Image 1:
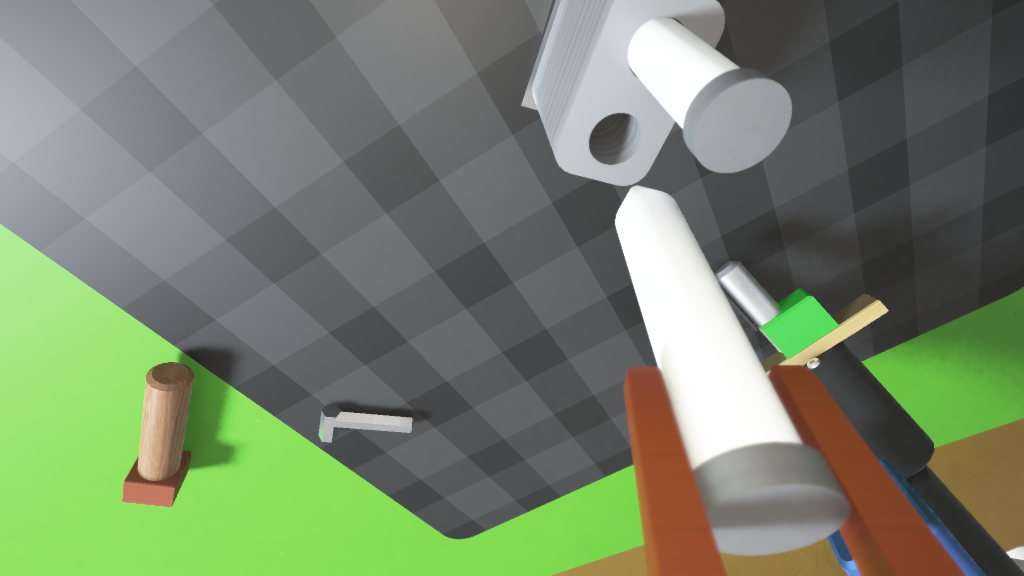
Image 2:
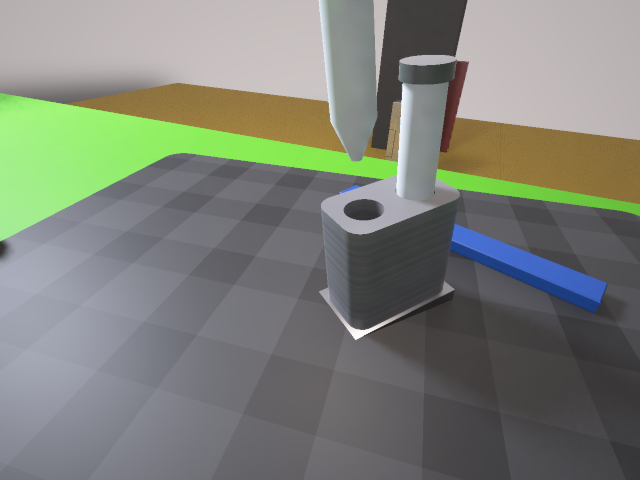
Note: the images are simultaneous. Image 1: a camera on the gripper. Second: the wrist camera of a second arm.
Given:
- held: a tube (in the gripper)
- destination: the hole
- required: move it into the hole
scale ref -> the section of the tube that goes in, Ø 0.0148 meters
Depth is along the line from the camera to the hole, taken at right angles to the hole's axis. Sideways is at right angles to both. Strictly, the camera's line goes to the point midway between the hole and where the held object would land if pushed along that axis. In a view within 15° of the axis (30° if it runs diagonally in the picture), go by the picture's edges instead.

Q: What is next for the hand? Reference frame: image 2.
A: Swing the tube's tail end 3° right and 6° toward the camera, pivoting on its tip. Shift the tube 2.5 mm right and 3.5 mm away from the camera. Then guide it straight in.
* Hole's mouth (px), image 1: (615, 139)
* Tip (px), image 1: (636, 192)
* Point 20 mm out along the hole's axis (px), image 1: (636, 174)
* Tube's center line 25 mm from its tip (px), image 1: (658, 246)
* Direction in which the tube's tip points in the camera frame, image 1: [0.01, -0.63, 0.78]
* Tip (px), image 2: (356, 159)
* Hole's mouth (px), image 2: (363, 209)
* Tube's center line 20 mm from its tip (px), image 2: (352, 96)
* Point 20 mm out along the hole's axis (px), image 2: (363, 159)
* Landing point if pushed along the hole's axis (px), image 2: (357, 214)
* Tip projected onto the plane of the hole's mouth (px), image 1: (614, 153)

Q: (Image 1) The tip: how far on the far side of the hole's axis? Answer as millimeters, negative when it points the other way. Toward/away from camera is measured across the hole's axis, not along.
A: +3.7

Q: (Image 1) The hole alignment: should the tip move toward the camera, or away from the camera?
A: Toward
